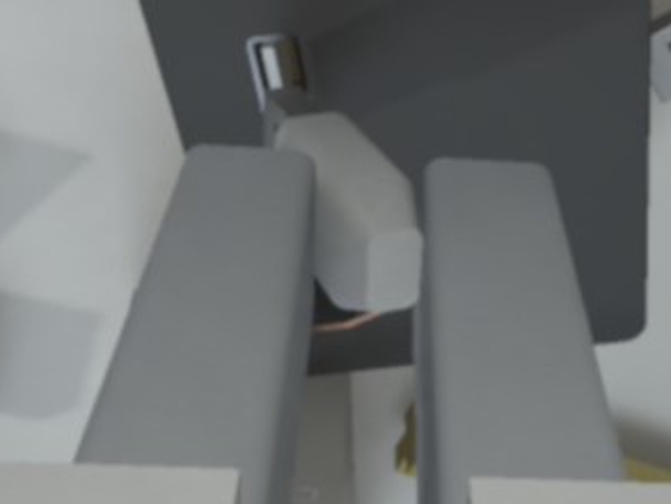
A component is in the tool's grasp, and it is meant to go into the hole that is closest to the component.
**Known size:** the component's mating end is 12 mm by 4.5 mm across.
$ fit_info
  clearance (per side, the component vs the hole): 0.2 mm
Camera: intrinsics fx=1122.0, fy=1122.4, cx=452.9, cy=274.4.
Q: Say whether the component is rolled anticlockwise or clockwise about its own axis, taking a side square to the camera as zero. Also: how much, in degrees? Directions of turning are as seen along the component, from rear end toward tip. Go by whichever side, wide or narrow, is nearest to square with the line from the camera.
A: 35 degrees clockwise
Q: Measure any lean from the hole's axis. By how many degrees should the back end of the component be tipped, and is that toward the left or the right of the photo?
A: 19°, toward the left.
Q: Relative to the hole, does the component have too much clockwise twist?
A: Yes.
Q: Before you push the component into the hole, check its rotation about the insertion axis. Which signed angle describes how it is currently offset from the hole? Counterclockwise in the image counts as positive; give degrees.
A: -11°
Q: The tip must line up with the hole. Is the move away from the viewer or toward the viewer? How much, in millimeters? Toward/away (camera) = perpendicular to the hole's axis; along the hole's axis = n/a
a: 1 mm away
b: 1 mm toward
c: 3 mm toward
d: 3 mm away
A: c
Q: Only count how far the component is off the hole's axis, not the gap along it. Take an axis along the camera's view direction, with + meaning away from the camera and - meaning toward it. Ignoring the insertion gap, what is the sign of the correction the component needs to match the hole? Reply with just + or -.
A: -
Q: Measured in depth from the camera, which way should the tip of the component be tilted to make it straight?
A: Toward the camera
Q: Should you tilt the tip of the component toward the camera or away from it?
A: toward
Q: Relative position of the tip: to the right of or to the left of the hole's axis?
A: right
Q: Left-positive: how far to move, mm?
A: 1 mm
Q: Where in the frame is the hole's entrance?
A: [282, 85]
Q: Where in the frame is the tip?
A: [282, 134]
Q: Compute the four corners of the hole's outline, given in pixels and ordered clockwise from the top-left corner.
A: [251, 42], [292, 37], [311, 125], [272, 130]
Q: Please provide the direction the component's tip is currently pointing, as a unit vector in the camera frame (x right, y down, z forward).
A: [-0.41, -0.45, 0.79]
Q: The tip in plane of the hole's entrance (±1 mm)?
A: no
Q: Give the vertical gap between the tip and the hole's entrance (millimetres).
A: 7
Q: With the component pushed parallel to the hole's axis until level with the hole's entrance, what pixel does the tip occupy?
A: [285, 105]
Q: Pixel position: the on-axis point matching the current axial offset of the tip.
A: [278, 113]
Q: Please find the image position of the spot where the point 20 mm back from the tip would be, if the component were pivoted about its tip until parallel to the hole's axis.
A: [270, 235]
